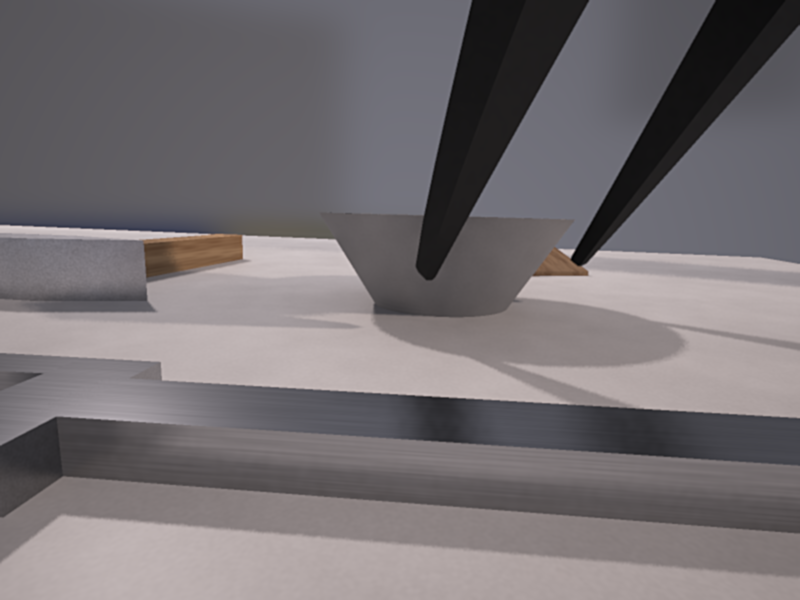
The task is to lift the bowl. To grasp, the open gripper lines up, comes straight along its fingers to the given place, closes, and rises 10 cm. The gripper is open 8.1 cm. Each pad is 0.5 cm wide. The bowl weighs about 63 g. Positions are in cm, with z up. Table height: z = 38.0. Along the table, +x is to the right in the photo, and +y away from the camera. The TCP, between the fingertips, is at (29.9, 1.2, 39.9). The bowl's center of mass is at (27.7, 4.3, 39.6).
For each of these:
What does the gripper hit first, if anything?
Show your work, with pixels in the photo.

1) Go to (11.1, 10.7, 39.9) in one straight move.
Path of the gripper's tip: (512, 268) to (126, 239)
Height above the table: 1.9 cm to 1.9 cm
After 0.9 cm, a finger hits the bowl at (567, 222).
Answer: The bowl
